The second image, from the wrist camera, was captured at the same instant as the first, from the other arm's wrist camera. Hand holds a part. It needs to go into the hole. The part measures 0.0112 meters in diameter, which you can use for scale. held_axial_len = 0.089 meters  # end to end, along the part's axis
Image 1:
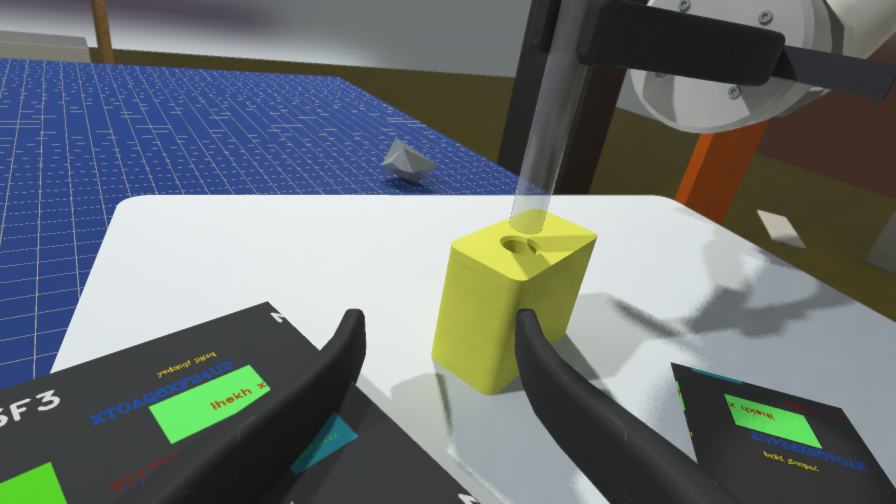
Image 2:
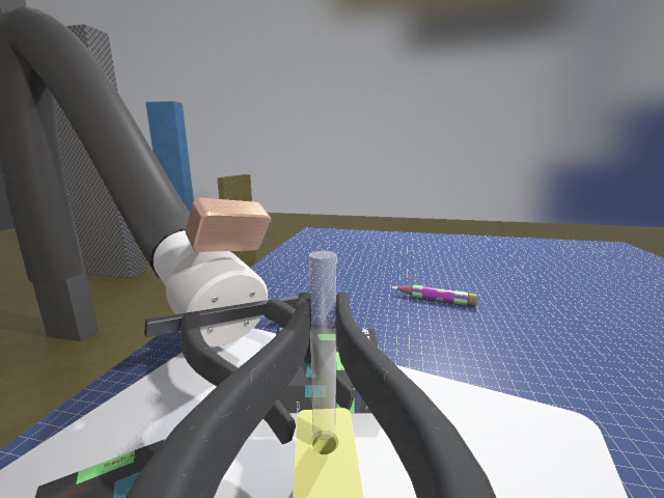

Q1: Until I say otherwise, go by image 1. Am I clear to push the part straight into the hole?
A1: Yes. It's lined up and straight, so slide it straight in.
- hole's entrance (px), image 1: [520, 245]
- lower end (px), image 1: [524, 227]
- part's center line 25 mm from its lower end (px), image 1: [543, 155]
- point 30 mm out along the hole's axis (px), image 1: [542, 160]
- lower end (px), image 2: [324, 431]
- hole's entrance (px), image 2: [324, 442]
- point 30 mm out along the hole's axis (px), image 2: [323, 390]
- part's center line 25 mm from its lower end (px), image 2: [323, 387]
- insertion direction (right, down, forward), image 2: [0.00, 0.96, 0.28]
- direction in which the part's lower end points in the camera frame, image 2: [0.00, 0.96, 0.28]
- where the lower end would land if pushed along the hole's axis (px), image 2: [324, 442]
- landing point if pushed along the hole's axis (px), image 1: [520, 245]
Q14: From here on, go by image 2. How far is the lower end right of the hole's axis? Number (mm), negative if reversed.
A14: 0
